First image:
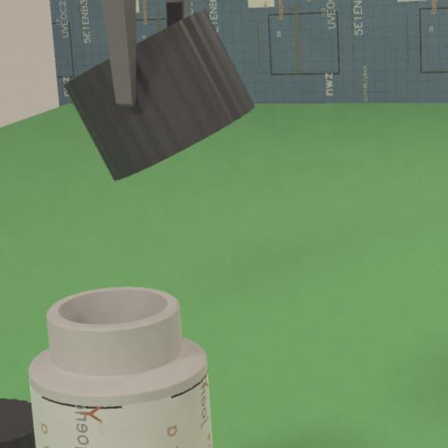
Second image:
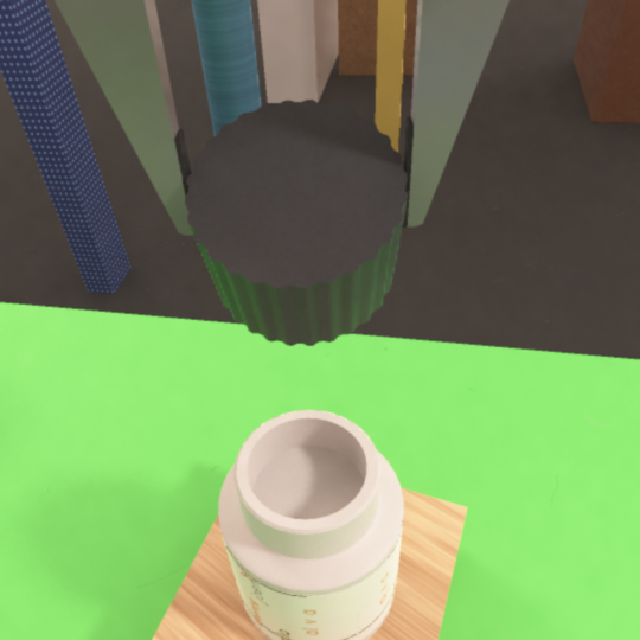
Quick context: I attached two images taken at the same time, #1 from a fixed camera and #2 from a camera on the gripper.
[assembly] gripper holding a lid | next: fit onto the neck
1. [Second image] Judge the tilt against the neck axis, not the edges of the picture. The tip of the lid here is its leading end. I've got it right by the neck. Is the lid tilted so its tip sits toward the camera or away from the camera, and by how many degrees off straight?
Tip away from the camera, 24°
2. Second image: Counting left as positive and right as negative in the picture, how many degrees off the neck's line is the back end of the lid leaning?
2°
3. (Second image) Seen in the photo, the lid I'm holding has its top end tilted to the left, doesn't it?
Yes
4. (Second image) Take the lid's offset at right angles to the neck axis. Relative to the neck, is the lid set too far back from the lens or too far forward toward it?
Too far back from the lens, 25.7 mm.
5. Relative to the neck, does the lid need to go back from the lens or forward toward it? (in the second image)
Forward toward the lens, 25.7 mm.
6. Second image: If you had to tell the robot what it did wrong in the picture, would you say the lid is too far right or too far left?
I'd say it's too far right.
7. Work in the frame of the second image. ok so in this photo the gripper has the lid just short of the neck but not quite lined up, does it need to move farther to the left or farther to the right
farther to the left
